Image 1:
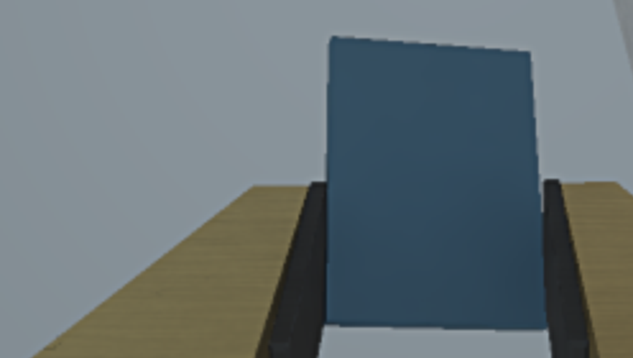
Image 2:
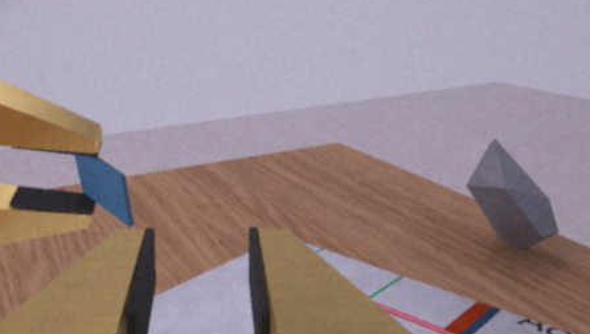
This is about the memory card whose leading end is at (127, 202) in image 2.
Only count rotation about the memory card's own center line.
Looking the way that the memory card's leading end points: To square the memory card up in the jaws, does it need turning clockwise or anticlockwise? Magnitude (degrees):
15.3° anticlockwise
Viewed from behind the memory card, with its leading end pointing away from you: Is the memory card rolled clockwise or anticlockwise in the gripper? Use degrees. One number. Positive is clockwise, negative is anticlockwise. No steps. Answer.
15.3
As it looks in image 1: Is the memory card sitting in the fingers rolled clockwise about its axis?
yes
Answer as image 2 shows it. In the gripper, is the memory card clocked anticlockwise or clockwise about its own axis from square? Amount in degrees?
15.3° anticlockwise
